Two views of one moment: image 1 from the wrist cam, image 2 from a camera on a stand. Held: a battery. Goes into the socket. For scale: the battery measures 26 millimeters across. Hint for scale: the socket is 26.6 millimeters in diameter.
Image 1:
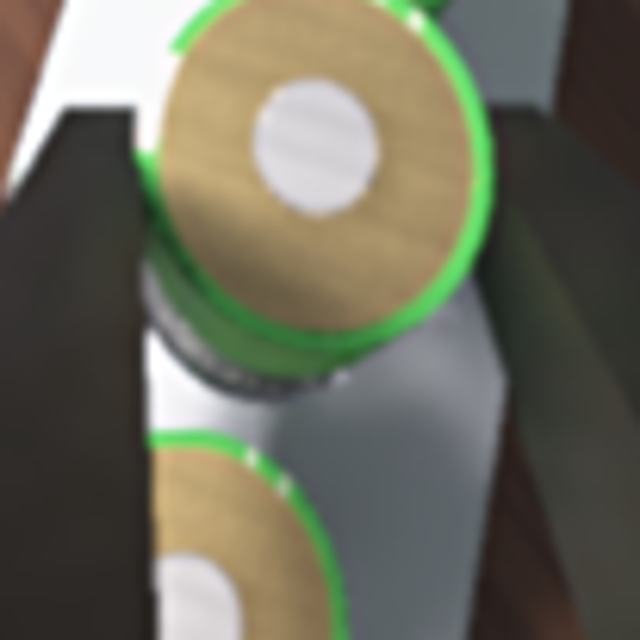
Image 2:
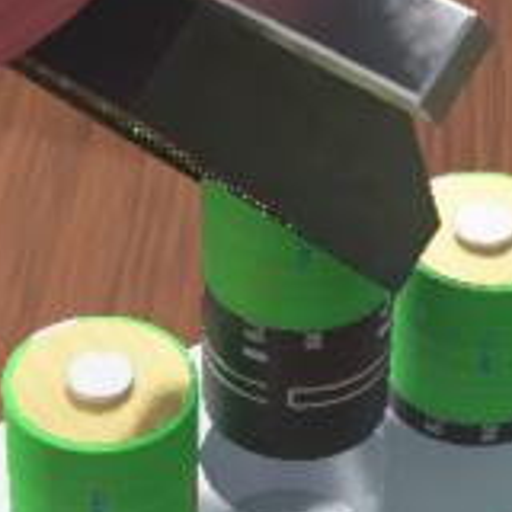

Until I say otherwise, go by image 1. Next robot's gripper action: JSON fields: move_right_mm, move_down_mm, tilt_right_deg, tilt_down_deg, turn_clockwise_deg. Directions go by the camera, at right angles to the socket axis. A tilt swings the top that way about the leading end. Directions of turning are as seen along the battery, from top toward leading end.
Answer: {"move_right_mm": 0.1, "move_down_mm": 0.0, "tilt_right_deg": 0, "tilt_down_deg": 0, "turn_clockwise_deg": 0}
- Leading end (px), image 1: [267, 238]
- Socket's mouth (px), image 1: [259, 253]
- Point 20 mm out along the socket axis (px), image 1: [274, 226]
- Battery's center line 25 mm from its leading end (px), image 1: [288, 199]
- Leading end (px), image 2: [294, 397]
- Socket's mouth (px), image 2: [293, 456]
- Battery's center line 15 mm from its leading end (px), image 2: [297, 317]
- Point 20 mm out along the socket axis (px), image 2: [296, 354]
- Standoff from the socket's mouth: 11.8 mm
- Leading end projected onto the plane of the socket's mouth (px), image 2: [292, 456]
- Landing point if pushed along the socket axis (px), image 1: [258, 253]
